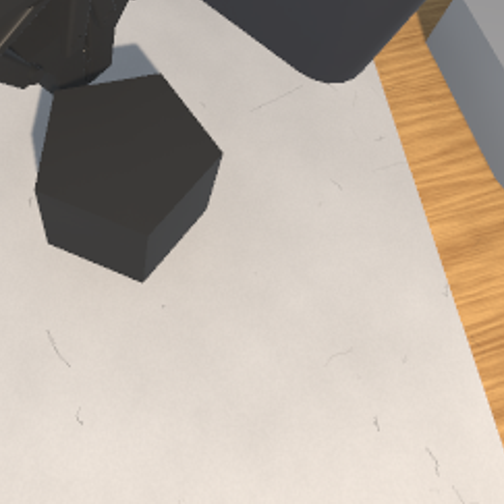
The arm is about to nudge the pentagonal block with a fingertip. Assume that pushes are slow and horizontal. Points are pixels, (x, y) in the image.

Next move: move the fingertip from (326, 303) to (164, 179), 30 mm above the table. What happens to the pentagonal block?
It slides along with almost no turn.
